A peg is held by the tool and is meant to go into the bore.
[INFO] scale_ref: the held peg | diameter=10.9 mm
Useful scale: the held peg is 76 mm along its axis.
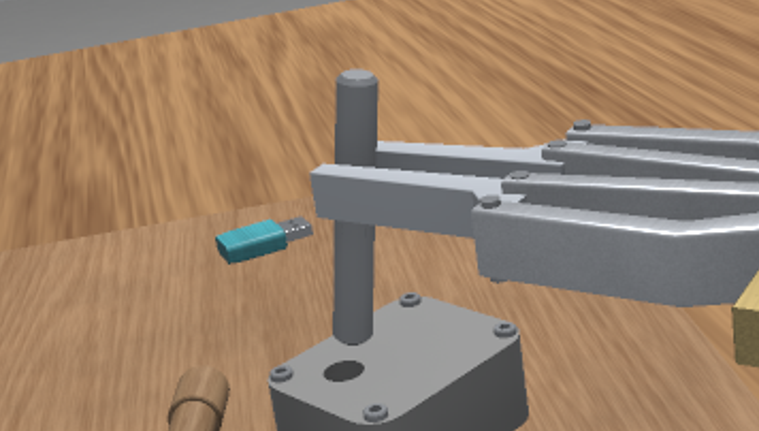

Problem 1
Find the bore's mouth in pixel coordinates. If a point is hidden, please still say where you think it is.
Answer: [343, 371]
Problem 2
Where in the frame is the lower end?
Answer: [352, 338]
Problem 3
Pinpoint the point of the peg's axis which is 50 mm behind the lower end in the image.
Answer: [355, 169]
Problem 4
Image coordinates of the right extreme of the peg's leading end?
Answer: [367, 337]
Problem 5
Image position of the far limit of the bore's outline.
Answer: [342, 361]
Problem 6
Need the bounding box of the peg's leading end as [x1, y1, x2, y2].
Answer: [338, 330, 367, 345]
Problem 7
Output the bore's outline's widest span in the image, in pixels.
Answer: 42 px
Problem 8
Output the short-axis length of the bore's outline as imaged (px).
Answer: 20 px
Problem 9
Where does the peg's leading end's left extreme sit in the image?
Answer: [338, 338]
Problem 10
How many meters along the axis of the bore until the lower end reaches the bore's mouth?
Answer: 0.0089 m
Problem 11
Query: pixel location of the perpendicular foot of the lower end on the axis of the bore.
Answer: [339, 342]
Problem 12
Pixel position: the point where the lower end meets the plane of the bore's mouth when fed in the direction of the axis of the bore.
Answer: [357, 366]
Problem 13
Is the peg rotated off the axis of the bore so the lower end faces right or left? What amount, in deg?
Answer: Left, 9°
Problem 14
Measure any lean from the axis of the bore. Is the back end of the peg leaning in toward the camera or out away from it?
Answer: toward
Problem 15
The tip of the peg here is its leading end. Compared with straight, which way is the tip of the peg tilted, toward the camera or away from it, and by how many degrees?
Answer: Away from the camera, 4°
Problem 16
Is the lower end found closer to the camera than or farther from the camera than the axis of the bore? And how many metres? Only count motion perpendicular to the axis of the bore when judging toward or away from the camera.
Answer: Farther, 0.0009 m
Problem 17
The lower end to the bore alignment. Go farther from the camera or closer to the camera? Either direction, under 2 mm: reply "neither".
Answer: neither
